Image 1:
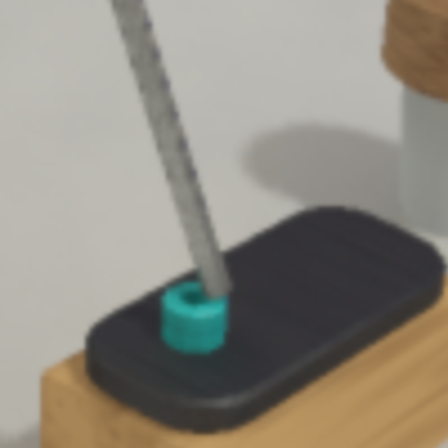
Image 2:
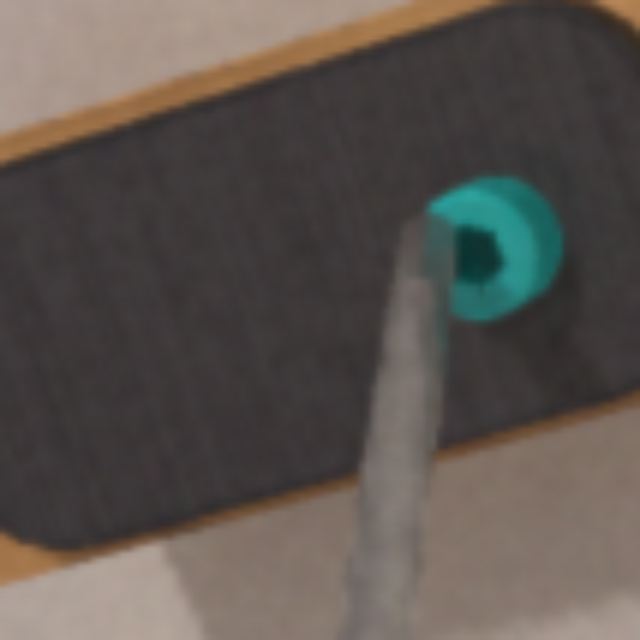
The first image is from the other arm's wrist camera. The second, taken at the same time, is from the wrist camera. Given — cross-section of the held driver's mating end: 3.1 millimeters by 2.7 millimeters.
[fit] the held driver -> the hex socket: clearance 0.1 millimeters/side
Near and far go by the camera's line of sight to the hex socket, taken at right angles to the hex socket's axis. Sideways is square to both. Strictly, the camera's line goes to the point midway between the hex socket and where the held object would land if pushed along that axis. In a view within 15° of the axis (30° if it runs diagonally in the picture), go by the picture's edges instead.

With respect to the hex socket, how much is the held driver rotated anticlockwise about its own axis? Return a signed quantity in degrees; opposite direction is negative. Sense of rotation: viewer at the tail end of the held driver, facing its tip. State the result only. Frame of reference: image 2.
-21
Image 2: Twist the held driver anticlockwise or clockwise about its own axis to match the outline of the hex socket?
anticlockwise
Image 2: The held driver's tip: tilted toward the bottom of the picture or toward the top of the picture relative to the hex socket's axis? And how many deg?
16° up
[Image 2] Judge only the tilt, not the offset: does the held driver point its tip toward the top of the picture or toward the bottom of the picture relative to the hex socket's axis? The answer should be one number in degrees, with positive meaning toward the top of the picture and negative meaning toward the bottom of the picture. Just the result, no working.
16
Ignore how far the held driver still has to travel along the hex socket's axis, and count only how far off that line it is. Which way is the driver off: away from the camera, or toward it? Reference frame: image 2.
away
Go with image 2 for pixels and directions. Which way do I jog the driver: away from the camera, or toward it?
toward
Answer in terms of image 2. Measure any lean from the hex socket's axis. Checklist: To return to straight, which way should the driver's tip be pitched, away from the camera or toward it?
The tip should be pitched 9° toward the camera.
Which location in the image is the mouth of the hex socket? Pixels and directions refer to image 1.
[195, 296]
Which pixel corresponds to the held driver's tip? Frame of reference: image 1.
[217, 292]
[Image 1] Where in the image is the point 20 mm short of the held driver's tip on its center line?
[164, 121]
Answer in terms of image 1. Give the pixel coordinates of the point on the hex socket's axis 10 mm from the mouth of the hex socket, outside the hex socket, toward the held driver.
[201, 211]
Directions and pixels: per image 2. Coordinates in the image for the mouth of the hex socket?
[472, 256]
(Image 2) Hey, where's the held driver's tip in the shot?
[429, 237]
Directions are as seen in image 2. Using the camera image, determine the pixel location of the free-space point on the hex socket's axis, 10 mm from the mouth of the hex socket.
[406, 293]
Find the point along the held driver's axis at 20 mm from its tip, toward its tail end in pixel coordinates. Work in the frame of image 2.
[409, 384]
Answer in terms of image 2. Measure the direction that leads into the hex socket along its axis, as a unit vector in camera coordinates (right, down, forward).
[0.25, -0.34, 0.91]
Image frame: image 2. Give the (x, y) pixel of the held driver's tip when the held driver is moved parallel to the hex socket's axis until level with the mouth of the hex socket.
[433, 235]
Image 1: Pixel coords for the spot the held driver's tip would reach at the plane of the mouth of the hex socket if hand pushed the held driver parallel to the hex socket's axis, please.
[217, 297]
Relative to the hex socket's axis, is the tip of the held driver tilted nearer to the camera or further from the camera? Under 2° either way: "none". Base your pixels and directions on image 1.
none
